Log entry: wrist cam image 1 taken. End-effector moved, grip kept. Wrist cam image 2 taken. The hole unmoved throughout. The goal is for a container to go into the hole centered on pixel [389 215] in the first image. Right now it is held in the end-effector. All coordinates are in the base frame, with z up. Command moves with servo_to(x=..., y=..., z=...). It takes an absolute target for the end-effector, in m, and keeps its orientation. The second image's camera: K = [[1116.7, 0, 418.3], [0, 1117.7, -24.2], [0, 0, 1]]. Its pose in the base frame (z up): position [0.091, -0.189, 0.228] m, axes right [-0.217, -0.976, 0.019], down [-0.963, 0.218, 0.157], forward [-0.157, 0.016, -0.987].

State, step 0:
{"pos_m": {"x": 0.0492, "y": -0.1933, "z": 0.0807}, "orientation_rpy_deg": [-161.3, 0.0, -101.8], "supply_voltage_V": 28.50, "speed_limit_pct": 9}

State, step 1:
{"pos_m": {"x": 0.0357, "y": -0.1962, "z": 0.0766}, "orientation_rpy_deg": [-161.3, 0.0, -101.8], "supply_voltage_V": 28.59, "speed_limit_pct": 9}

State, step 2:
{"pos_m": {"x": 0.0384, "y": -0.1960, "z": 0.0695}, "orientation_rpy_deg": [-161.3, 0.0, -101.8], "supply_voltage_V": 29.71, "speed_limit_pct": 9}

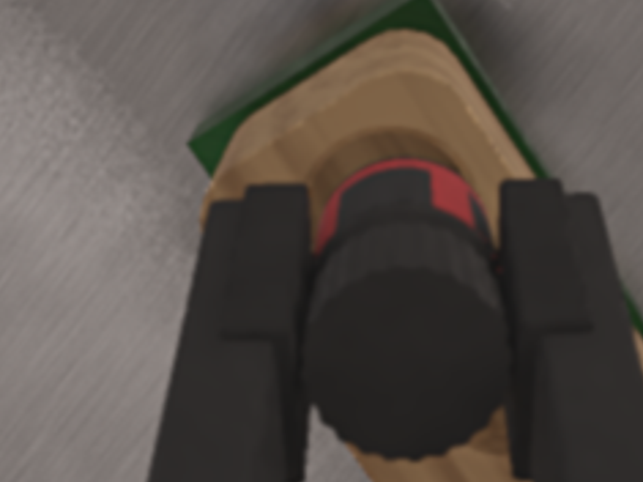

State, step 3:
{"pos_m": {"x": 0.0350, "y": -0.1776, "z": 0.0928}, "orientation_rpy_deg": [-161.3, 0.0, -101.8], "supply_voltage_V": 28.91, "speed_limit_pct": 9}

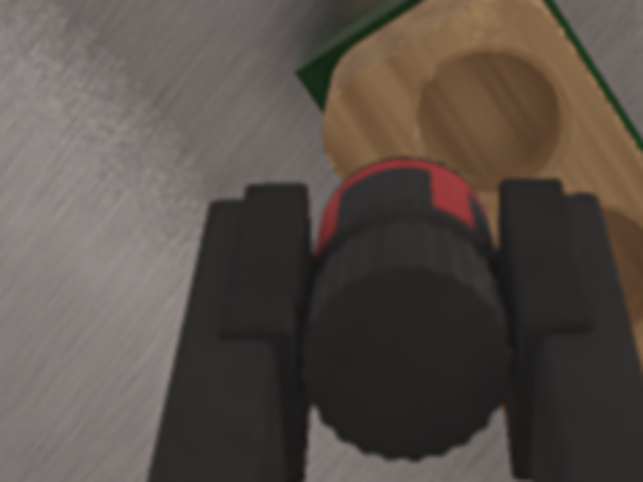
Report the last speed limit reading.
9%
